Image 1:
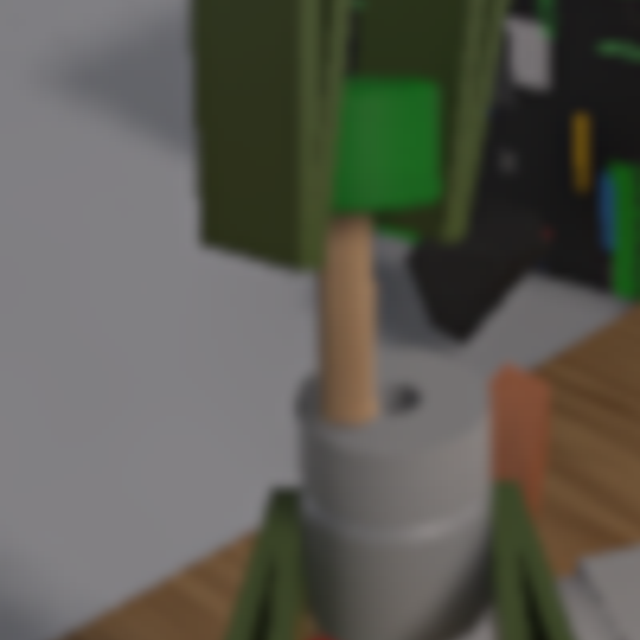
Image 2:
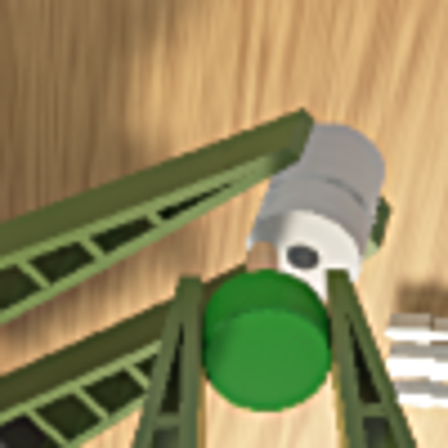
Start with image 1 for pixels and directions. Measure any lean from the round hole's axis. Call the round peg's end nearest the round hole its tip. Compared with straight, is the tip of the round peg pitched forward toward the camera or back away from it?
The tip is pitched forward toward the camera.
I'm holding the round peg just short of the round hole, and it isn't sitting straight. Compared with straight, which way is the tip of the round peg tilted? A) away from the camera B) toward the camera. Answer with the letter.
B
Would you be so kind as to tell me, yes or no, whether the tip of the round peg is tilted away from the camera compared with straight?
No
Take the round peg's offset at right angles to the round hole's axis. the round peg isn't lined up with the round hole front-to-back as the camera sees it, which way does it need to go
back, away from the camera
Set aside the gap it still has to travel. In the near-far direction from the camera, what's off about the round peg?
It's too near the camera.
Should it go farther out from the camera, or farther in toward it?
Farther out from the camera, 4.3 mm.
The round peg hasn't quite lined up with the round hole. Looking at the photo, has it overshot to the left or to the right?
It has overshot to the left.
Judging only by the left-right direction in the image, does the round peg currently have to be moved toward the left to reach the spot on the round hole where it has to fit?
No
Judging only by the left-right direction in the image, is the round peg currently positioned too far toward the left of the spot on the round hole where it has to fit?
Yes
